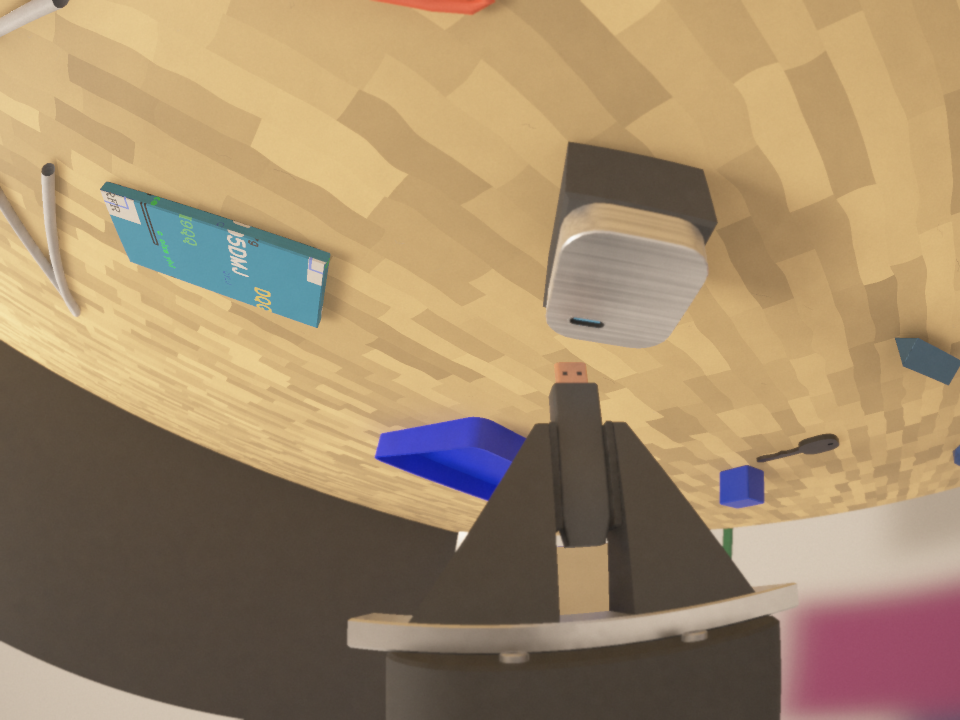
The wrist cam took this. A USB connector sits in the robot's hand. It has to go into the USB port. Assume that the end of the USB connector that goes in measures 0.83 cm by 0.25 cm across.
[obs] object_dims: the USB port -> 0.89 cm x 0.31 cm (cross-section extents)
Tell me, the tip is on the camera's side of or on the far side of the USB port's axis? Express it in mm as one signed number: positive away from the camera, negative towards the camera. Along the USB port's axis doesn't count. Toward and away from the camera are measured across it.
+8

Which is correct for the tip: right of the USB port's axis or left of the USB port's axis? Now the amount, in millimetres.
4 mm left

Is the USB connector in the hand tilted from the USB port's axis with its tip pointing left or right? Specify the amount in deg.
10° left

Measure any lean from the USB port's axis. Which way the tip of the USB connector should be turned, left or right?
It should be turned to the right.
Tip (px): [570, 364]
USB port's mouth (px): [586, 322]
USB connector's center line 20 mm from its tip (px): [577, 438]
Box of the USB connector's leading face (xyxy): [554, 361, 585, 366]
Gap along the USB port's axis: 7 mm
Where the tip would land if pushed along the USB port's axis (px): [572, 339]
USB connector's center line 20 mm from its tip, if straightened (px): [562, 438]
